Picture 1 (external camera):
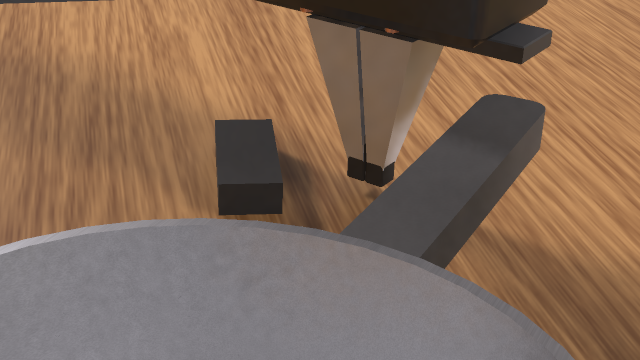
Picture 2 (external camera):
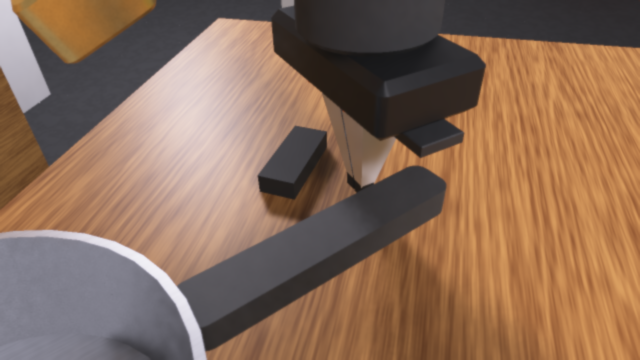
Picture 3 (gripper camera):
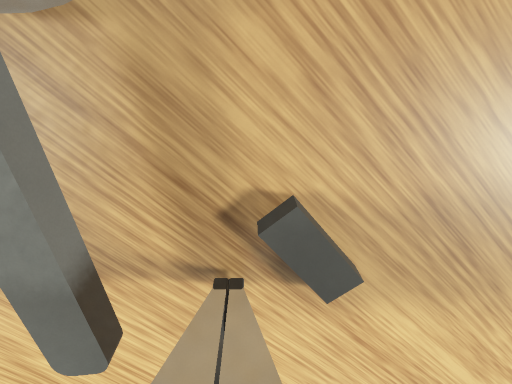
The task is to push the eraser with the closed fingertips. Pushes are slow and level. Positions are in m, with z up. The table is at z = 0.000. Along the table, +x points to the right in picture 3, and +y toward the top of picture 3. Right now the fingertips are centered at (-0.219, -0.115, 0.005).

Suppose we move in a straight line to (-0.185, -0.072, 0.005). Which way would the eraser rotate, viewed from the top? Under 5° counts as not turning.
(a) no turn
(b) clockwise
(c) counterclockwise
b

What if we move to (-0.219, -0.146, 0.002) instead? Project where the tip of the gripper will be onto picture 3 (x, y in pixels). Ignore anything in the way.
(231, 320)
